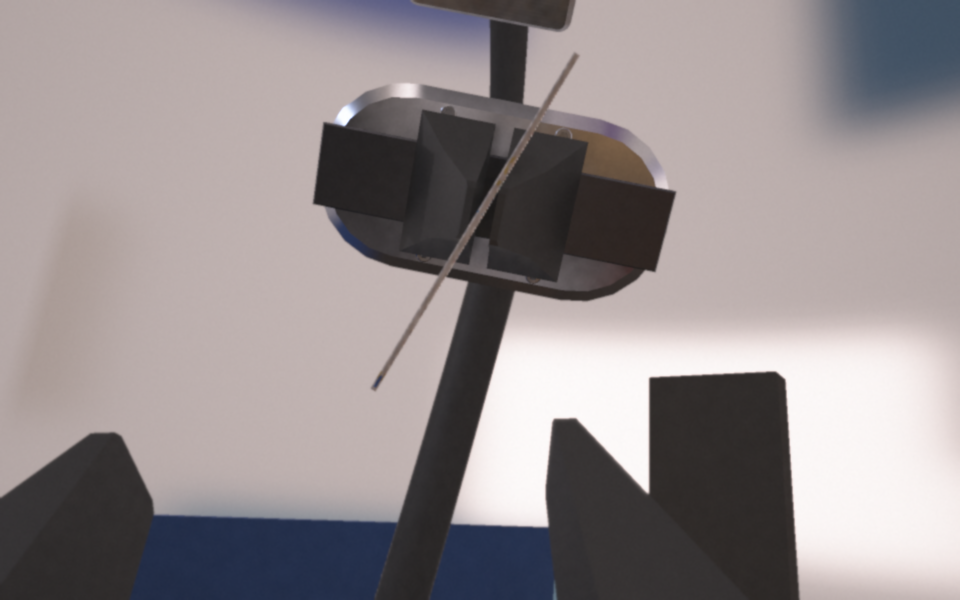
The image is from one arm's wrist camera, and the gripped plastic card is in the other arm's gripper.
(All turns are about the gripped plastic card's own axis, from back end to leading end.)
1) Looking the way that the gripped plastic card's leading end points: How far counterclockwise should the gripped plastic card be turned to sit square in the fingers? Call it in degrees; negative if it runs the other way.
-20
